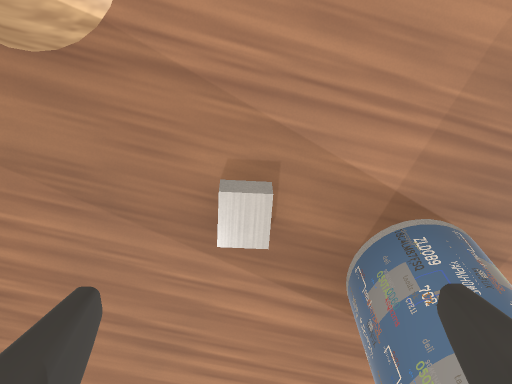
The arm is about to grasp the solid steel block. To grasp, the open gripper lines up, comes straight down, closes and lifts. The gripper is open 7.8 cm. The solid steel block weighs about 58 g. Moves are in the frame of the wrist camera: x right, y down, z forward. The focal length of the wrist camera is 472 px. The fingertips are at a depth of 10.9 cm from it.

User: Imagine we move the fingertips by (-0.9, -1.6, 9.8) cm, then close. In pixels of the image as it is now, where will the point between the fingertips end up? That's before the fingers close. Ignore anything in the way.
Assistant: (243, 212)

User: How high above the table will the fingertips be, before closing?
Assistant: 0.5 cm

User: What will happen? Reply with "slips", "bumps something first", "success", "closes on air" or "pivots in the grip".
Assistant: success

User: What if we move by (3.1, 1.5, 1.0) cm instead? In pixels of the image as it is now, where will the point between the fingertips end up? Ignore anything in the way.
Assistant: (393, 350)

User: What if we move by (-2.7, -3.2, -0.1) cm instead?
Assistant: (151, 160)
